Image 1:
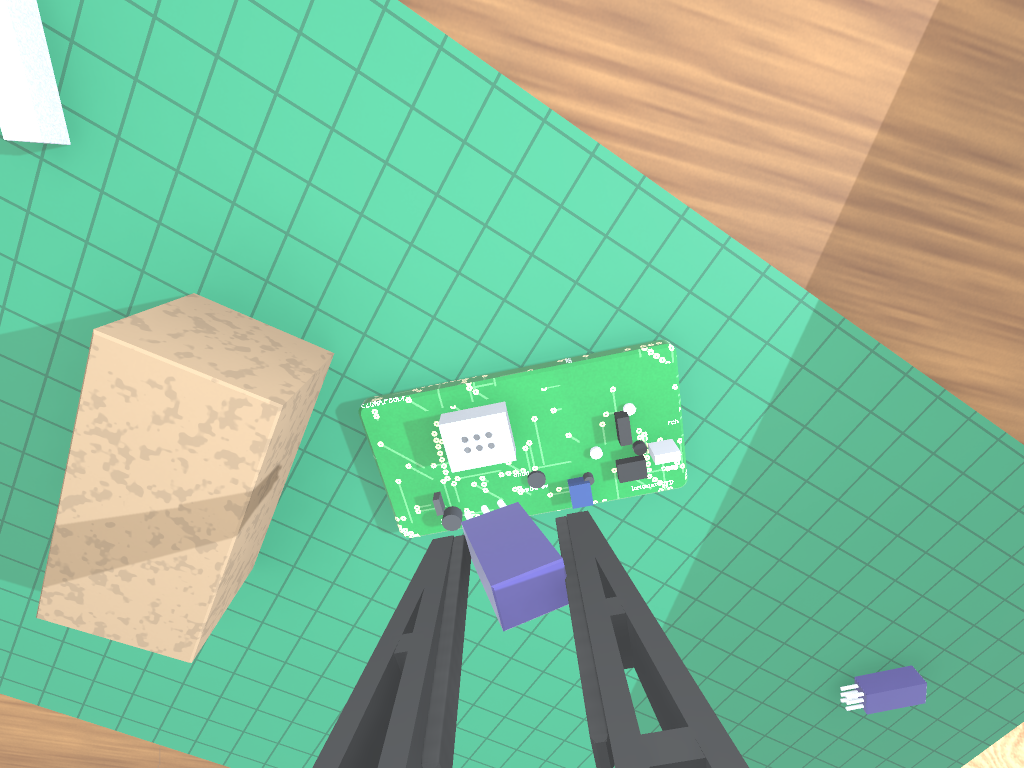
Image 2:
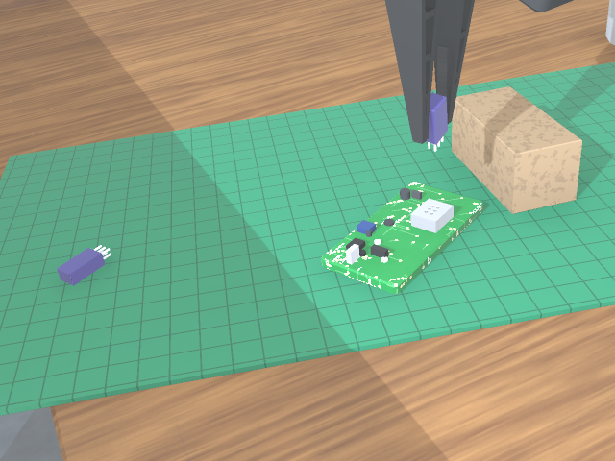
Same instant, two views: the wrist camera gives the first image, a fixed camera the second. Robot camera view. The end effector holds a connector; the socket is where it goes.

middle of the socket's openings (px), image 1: (477, 443)
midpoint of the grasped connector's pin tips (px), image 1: (486, 515)
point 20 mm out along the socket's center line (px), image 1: (474, 480)
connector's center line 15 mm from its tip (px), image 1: (506, 549)
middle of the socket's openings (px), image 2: (432, 209)
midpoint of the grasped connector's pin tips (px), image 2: (435, 144)
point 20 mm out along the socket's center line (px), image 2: (431, 178)
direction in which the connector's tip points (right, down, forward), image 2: [0.18, 0.61, 0.77]
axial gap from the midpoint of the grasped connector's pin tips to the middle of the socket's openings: 43.8 mm
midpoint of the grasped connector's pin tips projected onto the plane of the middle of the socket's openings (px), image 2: (436, 216)
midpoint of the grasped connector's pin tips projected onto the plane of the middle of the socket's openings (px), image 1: (490, 423)
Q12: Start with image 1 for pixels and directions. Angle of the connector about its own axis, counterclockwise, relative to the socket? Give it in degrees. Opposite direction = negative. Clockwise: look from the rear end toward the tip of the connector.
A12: 0
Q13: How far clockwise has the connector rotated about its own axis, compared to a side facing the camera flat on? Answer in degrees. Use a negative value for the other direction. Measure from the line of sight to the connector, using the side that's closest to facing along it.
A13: 14
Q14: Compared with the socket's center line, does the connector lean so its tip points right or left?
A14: left
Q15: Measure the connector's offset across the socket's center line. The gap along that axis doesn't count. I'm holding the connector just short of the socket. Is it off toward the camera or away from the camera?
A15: It's off toward the camera.
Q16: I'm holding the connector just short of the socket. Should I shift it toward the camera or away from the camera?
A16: I should shift it away from the camera.
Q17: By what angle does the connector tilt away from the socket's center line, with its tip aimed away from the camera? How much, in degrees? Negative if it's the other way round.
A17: 13
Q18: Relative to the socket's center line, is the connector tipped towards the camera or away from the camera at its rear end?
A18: towards
